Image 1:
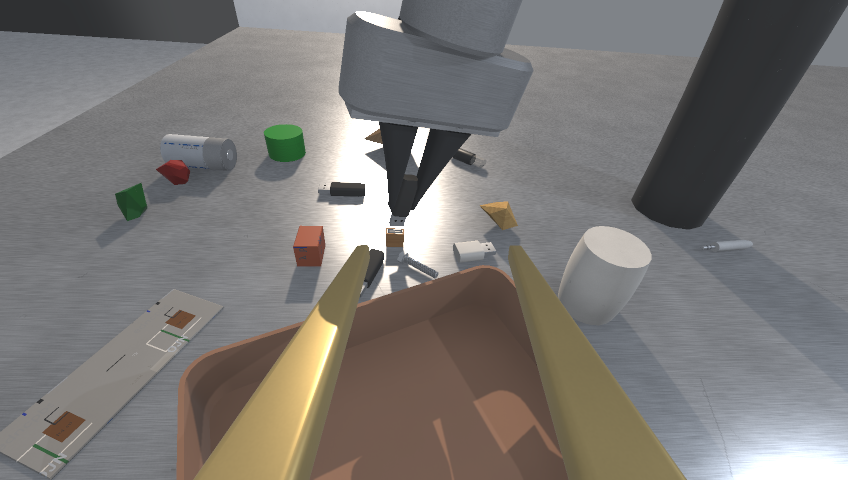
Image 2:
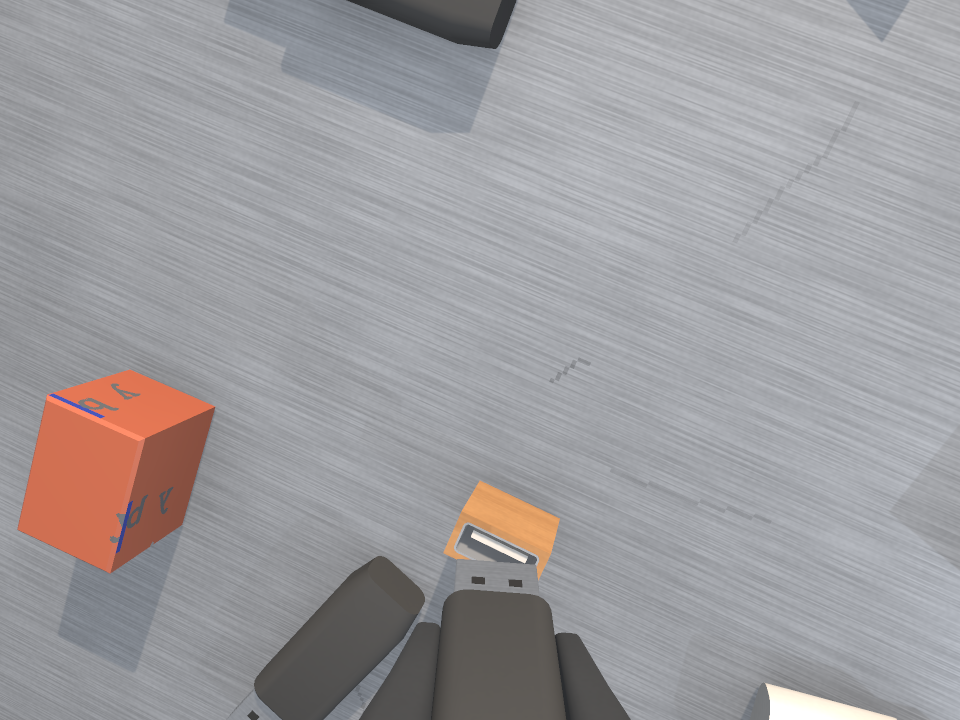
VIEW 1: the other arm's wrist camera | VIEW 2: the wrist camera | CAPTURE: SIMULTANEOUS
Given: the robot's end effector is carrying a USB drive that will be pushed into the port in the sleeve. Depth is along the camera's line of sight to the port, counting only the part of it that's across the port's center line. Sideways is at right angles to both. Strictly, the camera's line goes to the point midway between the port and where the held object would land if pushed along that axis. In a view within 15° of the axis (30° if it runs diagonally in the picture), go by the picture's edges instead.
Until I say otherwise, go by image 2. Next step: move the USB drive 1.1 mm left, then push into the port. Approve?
No. Swing the USB drive's rear end 12 degrees left, pivoting on its tip. Roll it 17 degrees clockwise, as seen from its rear end. Then make that move, and push it straight in.
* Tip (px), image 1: (396, 224)
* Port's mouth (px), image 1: (394, 231)
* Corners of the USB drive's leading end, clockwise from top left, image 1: (388, 222), (402, 222), (403, 226), (390, 226)
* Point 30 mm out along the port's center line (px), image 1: (395, 201)
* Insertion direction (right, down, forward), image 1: [-0.07, 0.76, 0.64]
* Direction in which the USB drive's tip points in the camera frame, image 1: [-0.27, 0.74, 0.61]
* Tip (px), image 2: (495, 574)
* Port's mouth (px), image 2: (496, 553)
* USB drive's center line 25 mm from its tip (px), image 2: (496, 689)
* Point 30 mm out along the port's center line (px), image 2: (450, 662)
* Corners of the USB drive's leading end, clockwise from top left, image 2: (456, 557), (536, 563), (533, 590), (454, 584)
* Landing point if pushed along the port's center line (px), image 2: (503, 554)
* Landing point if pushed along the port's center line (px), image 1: (396, 230)

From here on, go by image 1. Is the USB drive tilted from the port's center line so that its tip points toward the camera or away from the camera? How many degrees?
0 degrees
